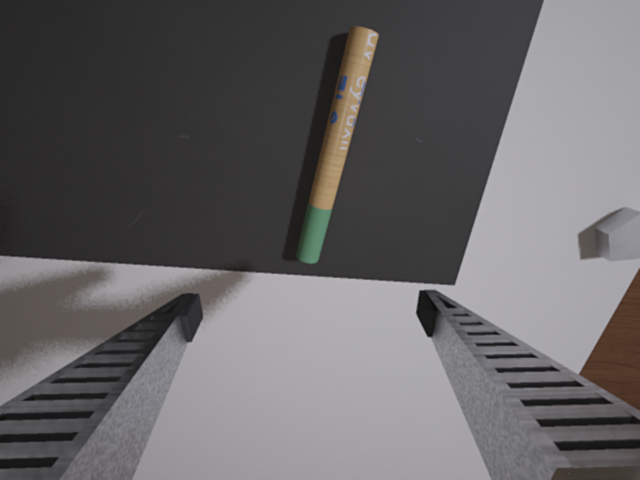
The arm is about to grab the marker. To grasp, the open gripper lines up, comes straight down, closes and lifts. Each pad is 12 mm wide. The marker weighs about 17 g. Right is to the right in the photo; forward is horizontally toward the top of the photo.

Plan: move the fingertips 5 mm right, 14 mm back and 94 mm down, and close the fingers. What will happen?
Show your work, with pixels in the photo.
Open fingertips: [253, 240] and [380, 239]
Their height above the table: 6 mm
Way in: clear.
The fingers overlap it by 10 mm from their tips.
Width at the pads: 18 mm
Once gripped, the pads press on it head-on.
Weight: about 17 g
Center of mass: [331, 160], 57 mm horizontally from the middle of where it's gripped
The pads can hold that.
Answer: It's held firmly, and lifts cleanly.

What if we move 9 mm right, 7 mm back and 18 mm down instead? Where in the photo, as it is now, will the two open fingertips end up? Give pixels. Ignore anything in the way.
[234, 294] and [421, 291]

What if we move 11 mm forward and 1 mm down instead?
[198, 280] and [419, 277]
